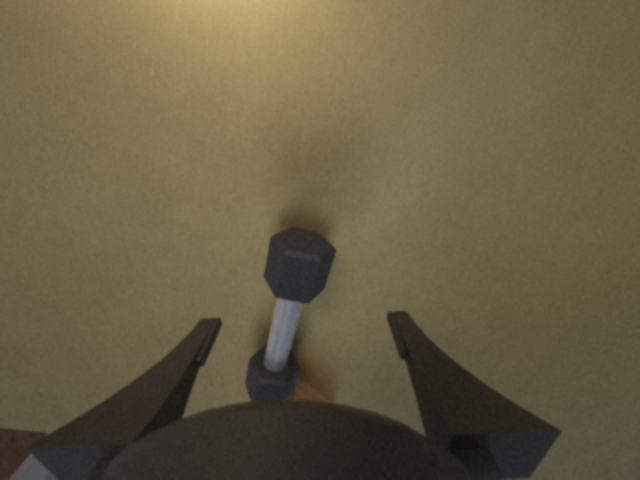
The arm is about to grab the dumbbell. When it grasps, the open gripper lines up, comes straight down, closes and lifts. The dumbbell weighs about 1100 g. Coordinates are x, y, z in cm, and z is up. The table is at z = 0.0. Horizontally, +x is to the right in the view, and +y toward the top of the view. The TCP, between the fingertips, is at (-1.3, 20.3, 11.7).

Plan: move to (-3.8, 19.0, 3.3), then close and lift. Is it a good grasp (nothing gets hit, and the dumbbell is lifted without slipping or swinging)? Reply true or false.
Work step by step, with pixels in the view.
Open fingertips: (228, 254) and (326, 250)
Their height above the table: 3.3 cm
Way in: a finger hits the dumbbell at (327, 255).
Answer: false
